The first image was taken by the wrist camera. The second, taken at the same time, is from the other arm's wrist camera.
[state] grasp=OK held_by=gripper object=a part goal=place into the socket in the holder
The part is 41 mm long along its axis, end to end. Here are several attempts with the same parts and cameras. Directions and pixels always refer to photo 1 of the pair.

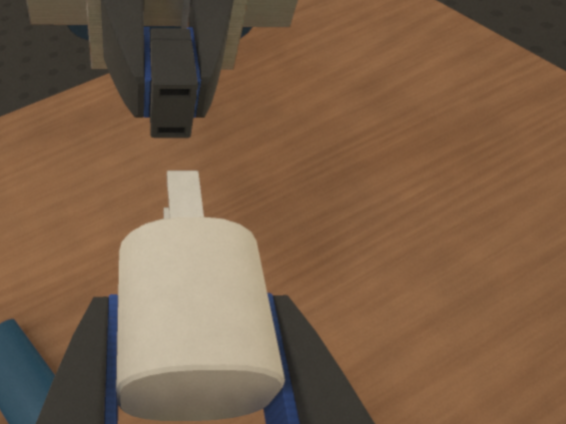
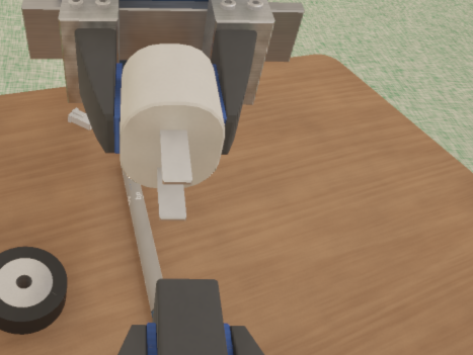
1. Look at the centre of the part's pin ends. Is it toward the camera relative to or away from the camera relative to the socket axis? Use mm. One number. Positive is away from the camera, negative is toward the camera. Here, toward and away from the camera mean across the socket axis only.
0.0
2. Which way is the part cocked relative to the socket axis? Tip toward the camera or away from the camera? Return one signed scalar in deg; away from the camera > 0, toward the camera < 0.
0
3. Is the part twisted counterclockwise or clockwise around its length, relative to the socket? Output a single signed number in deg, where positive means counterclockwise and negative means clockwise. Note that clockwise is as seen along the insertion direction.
0
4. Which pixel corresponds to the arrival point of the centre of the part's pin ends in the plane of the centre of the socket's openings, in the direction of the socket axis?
(173, 112)

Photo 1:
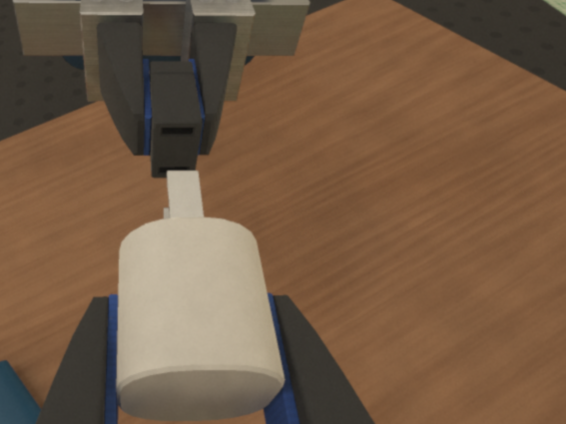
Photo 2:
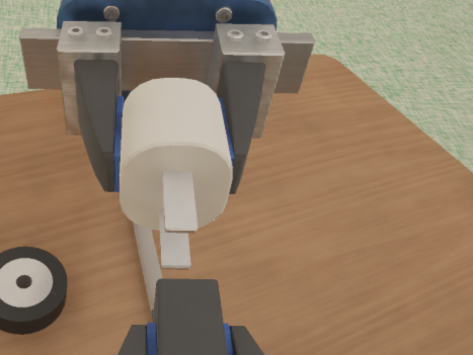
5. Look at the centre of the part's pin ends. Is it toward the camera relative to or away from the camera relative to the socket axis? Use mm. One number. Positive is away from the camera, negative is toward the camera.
0.0
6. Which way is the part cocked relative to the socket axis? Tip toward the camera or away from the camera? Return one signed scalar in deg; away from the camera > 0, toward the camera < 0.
-2
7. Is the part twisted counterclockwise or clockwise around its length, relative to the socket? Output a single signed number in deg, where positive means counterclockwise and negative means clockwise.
0
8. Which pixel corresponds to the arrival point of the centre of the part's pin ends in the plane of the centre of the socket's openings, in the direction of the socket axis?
(175, 152)

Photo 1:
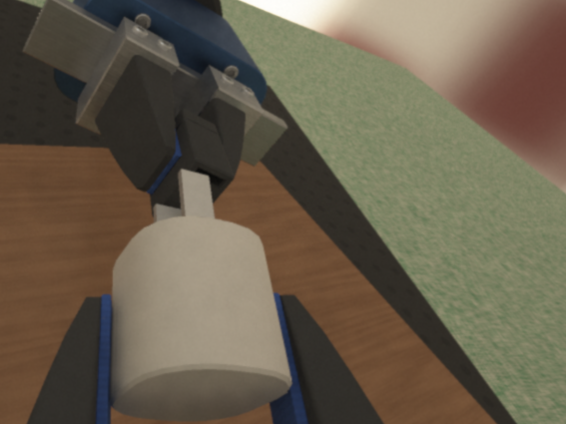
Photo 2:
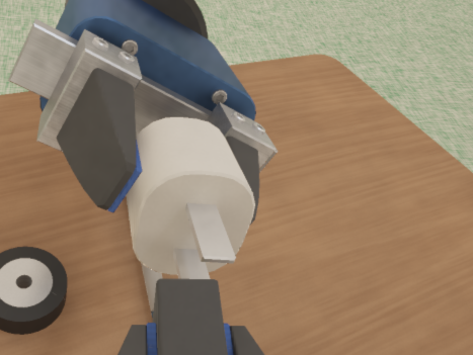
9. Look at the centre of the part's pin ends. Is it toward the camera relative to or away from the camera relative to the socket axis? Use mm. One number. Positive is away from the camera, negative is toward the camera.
-5.0
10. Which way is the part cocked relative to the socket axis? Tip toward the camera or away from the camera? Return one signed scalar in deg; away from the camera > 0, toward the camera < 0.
-13
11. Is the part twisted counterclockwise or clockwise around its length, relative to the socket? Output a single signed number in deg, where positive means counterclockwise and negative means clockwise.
9
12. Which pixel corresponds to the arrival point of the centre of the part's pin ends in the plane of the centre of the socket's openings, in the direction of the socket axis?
(178, 183)

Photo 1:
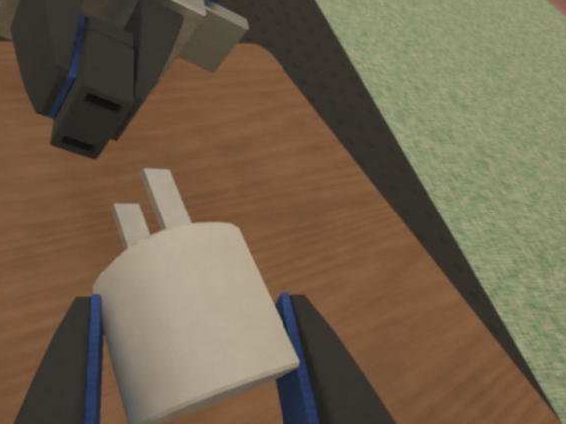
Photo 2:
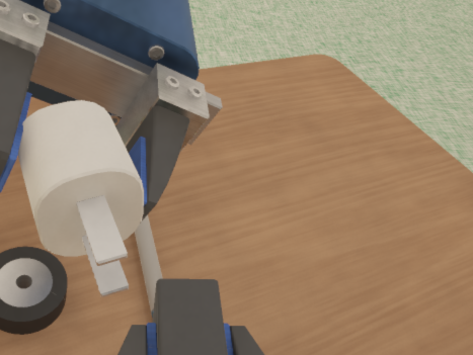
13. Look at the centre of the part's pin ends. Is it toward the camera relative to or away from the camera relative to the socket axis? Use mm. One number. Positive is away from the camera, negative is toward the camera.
9.3
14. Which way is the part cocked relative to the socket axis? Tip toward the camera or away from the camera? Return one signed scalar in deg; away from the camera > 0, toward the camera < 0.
-8
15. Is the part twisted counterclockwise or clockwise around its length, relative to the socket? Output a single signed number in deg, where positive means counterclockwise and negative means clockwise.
-2
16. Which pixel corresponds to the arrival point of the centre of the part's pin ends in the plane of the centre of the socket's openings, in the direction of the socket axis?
(138, 158)
